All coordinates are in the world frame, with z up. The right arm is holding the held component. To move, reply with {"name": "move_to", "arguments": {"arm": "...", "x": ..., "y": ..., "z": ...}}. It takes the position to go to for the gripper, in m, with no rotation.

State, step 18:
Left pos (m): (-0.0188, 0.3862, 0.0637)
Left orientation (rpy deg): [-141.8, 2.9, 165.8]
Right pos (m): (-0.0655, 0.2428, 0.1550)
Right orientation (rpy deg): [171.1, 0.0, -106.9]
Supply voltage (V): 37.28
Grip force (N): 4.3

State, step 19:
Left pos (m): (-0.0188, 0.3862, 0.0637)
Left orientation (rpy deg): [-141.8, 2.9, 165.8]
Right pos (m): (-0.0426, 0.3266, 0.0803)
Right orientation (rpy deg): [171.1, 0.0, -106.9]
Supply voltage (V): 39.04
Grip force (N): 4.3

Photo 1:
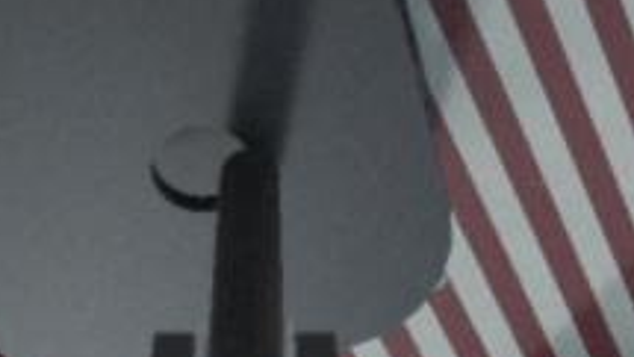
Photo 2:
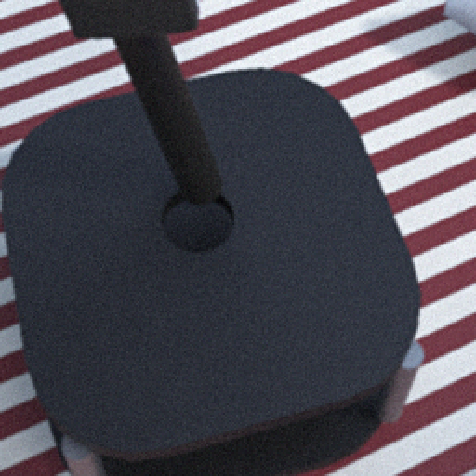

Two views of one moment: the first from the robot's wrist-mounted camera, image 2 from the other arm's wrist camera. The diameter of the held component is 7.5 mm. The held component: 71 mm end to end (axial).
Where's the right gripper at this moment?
(-0.0426, 0.3266, 0.0803)
